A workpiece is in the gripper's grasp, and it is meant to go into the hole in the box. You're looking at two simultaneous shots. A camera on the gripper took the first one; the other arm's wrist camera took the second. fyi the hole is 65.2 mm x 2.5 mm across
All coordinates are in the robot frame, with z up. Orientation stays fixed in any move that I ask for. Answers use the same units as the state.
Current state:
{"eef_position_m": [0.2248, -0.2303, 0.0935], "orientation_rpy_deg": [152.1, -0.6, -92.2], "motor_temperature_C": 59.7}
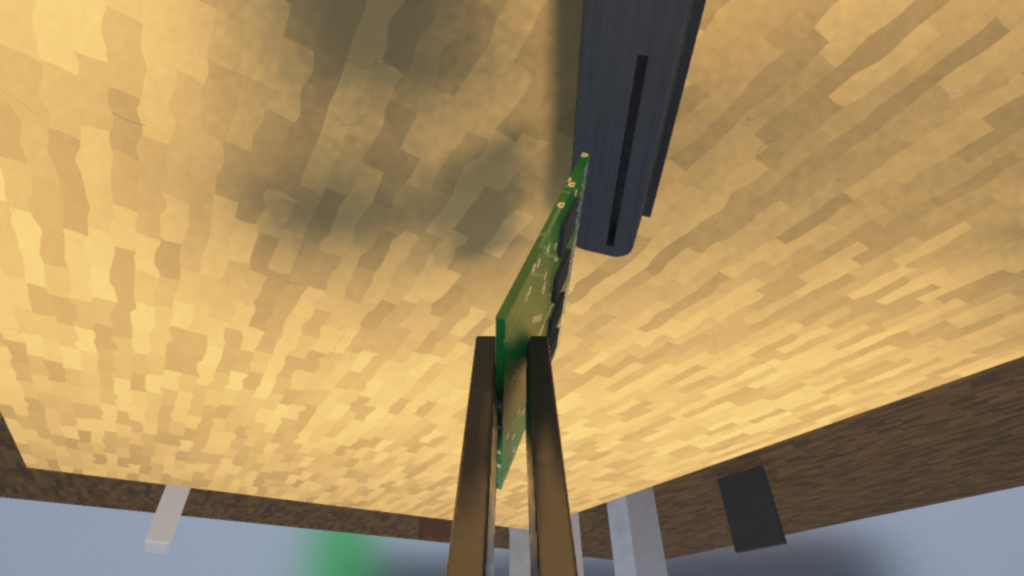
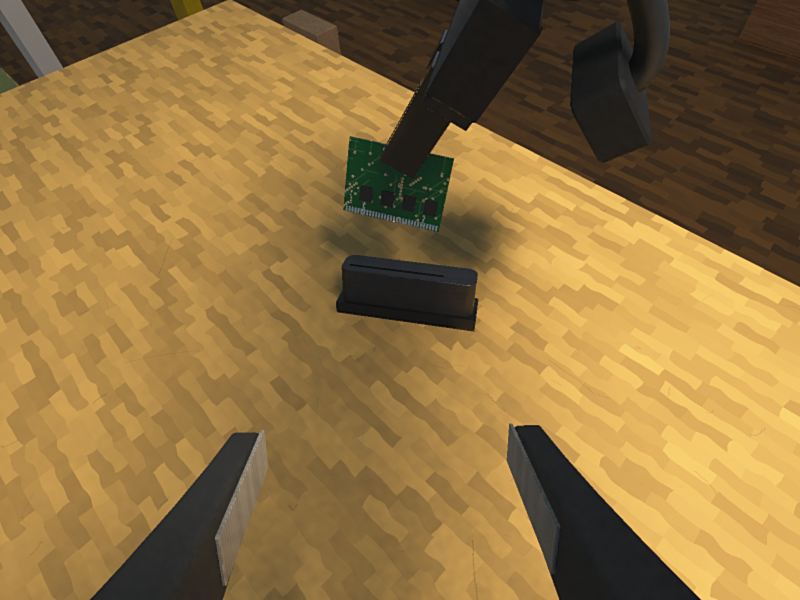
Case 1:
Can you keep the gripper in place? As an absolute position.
[0.2248, -0.2303, 0.0935]
